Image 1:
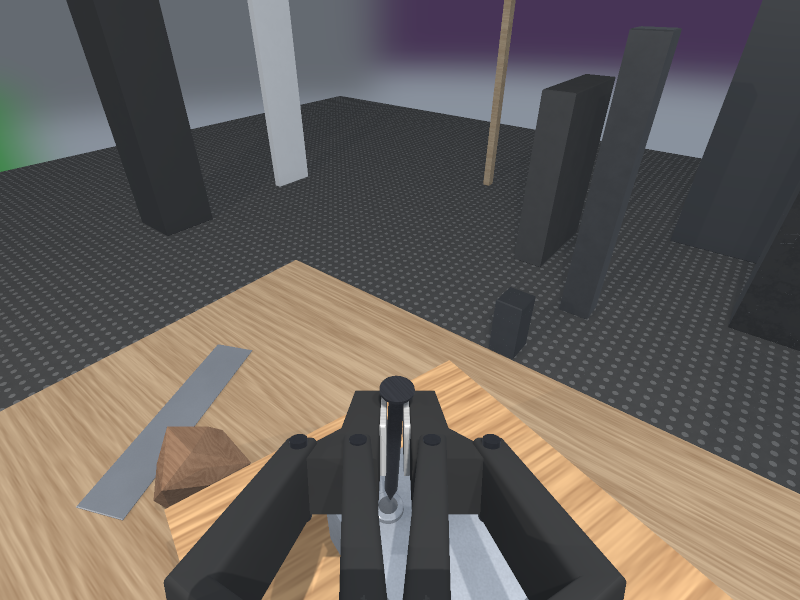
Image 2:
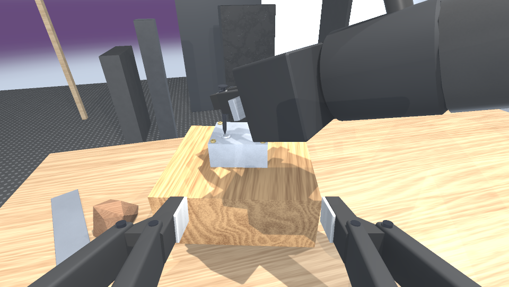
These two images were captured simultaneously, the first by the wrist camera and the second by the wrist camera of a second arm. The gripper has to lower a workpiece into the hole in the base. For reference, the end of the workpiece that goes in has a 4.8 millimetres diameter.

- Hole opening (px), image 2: (225, 135)
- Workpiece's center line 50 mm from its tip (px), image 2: (223, 93)
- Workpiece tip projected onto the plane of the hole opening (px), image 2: (225, 134)
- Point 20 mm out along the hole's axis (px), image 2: (224, 119)
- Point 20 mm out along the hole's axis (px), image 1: (387, 472)
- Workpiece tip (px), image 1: (390, 498)
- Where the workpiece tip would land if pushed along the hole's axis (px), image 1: (390, 499)
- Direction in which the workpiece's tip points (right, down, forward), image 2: [-0.02, 0.88, 0.48]
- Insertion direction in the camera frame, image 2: [0.02, 0.87, 0.50]
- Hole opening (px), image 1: (388, 504)
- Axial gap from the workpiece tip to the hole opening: 0.2 mm
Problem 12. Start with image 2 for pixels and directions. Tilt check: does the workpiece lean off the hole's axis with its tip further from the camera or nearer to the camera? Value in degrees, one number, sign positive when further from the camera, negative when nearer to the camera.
-1
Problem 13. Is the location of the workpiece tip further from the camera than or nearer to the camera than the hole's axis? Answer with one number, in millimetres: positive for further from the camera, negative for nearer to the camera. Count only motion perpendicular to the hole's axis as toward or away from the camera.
2.1
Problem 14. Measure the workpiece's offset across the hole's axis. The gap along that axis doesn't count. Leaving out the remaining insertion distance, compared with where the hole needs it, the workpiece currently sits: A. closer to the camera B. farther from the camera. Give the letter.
B
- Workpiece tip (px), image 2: (224, 134)
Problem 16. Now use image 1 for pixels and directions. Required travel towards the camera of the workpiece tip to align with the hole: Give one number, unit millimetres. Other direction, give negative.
2.2
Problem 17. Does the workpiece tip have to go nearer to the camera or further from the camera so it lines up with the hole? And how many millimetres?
Nearer, 2.2 mm
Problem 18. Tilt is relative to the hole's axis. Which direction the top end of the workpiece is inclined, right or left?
It is inclined to the right.
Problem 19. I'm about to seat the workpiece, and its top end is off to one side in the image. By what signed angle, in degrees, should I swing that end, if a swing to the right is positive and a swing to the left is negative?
-2°
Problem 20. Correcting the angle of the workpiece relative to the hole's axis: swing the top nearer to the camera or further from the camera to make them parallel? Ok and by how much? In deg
Further, 1 degree
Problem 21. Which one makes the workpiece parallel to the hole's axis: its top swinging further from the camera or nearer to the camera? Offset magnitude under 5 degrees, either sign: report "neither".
neither
